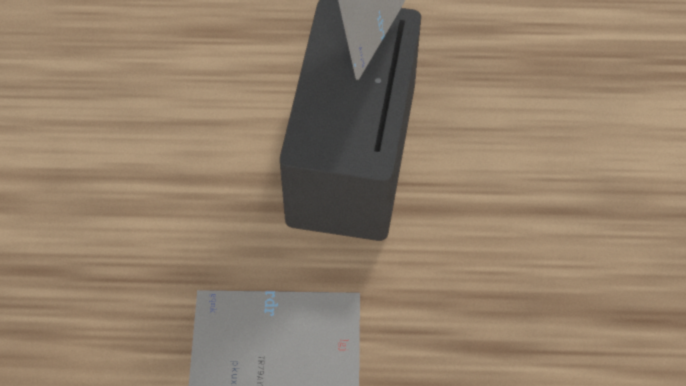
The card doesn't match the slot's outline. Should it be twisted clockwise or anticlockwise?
anticlockwise

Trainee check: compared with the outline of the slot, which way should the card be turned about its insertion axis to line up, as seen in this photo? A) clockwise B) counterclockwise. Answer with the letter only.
B

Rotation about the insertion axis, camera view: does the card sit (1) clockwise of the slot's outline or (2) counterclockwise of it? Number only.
1

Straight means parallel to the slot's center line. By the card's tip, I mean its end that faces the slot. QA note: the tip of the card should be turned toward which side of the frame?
Left

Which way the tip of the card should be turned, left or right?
It should be turned to the left.

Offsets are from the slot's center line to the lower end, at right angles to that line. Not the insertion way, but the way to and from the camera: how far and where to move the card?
6.5 mm closer to the camera

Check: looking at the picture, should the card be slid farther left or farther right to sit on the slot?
Farther right

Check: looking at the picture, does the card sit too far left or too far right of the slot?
Too far left

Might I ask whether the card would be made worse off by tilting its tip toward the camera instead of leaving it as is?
Yes

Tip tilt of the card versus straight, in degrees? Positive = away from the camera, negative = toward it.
-20.8°

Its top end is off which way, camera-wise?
Away from the camera.
